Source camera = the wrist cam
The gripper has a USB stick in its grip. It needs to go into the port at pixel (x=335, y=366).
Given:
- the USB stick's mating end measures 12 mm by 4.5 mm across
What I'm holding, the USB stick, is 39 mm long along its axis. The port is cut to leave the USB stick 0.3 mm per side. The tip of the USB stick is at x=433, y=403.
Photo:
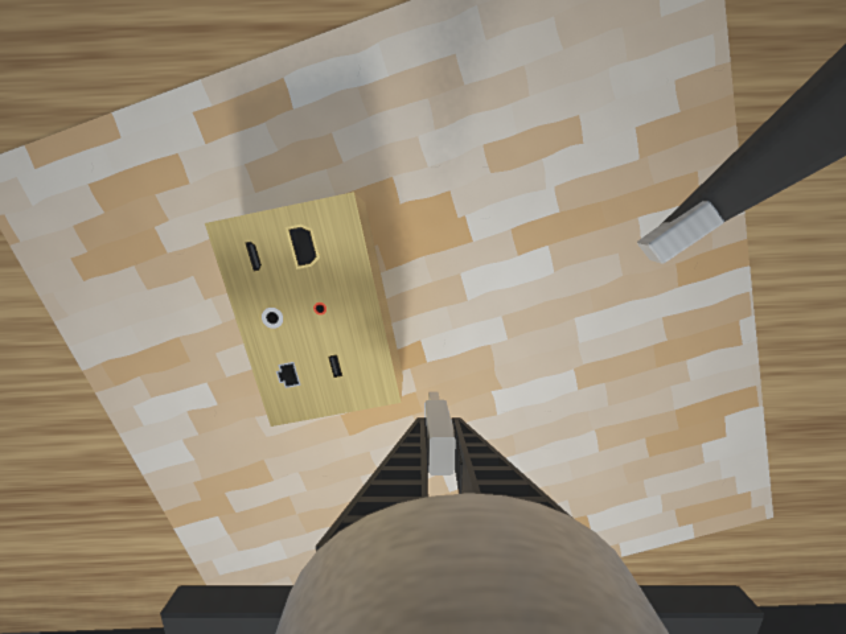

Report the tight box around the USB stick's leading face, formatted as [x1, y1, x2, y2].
[428, 391, 438, 415]
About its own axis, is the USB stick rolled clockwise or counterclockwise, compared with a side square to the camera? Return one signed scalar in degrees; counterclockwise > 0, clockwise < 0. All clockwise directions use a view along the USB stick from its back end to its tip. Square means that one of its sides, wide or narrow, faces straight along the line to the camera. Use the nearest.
-9
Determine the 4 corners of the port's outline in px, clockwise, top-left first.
x=327, y=356, x=337, y=354, x=342, y=376, x=333, y=378
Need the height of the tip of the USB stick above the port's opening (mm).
25.2
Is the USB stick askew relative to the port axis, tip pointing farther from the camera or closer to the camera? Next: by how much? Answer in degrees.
0°
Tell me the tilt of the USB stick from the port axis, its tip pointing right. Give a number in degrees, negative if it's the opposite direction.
-1
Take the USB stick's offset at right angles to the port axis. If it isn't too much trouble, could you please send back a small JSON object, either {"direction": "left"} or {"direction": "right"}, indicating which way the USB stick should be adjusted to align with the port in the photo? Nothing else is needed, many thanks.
{"direction": "left"}
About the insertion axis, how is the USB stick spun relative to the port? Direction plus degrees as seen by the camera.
CW 11°
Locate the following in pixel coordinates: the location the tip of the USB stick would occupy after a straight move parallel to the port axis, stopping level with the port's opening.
x=430, y=381
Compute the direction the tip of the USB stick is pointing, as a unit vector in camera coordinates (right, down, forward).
[-0.03, -0.23, 0.97]
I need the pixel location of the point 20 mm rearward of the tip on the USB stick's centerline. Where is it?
x=437, y=426
